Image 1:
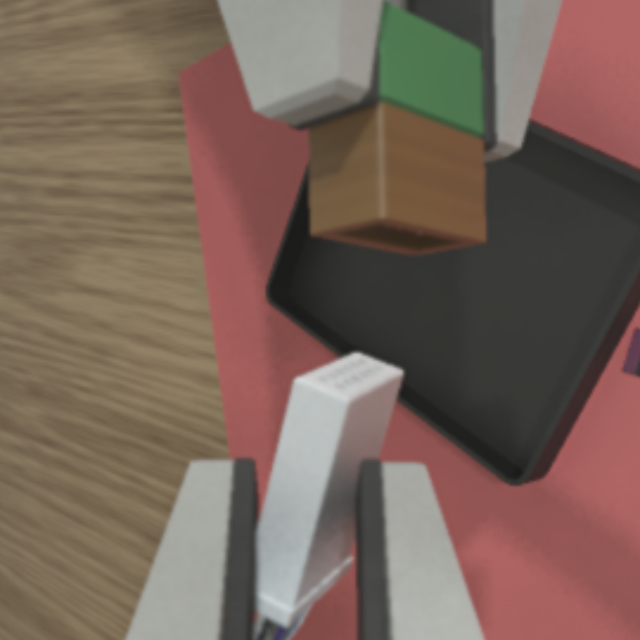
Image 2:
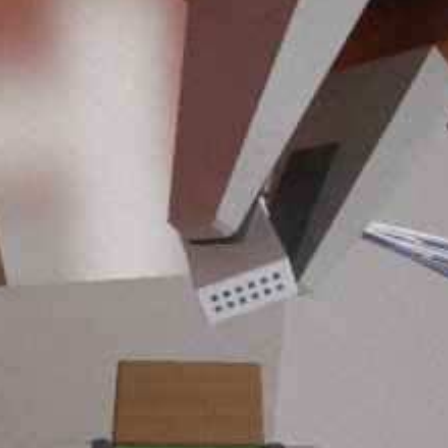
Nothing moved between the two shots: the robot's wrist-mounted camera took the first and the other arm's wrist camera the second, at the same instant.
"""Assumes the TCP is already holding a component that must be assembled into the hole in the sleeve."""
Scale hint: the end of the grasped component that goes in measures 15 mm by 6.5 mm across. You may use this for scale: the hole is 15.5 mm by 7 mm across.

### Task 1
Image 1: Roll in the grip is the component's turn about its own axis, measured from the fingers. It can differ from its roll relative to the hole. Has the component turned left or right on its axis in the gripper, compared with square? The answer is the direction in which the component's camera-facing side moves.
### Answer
Left
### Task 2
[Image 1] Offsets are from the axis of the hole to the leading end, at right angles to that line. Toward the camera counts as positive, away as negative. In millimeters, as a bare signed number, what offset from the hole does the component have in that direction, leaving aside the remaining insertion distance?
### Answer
6.4
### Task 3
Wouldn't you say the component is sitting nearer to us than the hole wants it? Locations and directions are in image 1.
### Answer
Yes
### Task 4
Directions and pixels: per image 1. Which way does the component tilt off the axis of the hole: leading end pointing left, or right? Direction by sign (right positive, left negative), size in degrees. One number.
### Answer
16
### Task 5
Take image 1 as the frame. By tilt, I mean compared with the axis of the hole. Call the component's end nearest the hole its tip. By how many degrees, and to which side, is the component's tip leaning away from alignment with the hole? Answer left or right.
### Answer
16 degrees, right
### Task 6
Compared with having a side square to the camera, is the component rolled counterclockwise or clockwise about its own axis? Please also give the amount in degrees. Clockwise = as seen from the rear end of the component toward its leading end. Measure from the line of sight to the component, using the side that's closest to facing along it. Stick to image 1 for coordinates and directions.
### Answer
Counterclockwise, 21 degrees
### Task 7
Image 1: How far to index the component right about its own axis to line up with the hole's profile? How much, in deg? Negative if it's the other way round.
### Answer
-19
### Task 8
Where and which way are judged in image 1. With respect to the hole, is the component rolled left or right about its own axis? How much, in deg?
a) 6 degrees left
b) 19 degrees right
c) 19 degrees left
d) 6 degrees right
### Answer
b
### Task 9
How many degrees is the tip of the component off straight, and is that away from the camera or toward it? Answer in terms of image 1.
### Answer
23°, toward the camera
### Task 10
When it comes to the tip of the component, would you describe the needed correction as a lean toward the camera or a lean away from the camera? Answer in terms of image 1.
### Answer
Away
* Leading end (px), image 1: [352, 373]
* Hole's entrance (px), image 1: [400, 238]
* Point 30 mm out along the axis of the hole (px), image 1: [406, 494]
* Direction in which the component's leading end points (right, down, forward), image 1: [0.23, -0.90, -0.37]
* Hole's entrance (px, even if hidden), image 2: [189, 381]
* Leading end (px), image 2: [247, 292]
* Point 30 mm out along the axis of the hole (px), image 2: [192, 221]
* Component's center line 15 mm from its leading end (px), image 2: [233, 253]
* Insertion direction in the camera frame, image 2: [-0.02, 0.86, -0.51]
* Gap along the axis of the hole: 16.1 mm
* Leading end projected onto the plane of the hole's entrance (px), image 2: [249, 384]
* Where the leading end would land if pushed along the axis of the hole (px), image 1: [349, 228]
